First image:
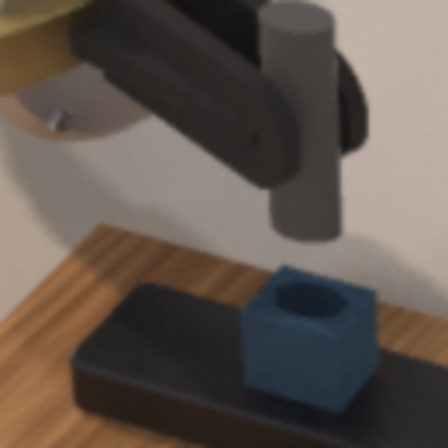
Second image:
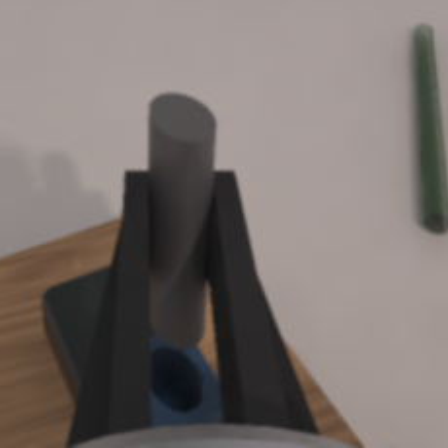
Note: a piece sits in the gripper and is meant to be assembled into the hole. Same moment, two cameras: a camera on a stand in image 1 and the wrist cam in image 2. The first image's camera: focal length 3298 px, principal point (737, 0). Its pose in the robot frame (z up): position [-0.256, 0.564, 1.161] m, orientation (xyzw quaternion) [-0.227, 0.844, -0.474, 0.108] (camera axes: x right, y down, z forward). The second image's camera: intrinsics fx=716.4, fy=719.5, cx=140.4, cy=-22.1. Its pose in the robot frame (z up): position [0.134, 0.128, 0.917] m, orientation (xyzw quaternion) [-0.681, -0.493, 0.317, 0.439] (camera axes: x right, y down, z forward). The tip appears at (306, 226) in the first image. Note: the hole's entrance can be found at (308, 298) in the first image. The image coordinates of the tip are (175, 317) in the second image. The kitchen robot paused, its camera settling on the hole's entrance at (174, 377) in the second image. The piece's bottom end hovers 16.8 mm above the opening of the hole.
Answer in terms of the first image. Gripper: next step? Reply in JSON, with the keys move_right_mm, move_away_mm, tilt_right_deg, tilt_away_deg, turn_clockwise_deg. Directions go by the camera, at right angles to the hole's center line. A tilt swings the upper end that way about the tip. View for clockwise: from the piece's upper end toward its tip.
{"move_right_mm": -0.1, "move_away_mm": 0.0, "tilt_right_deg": 0, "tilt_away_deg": 0, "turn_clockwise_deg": 0}

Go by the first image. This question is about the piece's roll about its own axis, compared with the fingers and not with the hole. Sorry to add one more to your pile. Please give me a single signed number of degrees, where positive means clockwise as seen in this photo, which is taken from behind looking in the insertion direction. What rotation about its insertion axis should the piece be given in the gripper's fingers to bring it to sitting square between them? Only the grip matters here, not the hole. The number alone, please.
25.4

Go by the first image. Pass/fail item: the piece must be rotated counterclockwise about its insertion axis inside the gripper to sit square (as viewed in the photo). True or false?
False
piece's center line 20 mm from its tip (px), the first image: (302, 136)
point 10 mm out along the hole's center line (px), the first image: (307, 255)
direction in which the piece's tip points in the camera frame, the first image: [-0.03, 0.85, 0.53]
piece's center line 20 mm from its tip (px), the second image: (178, 236)
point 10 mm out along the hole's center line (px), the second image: (175, 342)
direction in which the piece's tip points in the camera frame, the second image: [0.00, 0.91, 0.41]
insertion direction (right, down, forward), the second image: [0.00, 0.91, 0.41]
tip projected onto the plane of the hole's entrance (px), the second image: (173, 377)
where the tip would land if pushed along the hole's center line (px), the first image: (309, 298)
